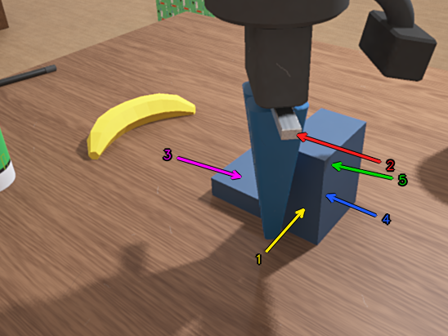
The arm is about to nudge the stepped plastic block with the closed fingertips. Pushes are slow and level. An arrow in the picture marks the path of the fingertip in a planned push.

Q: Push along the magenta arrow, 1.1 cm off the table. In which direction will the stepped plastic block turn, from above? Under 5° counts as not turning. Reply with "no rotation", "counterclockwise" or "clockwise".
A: no rotation
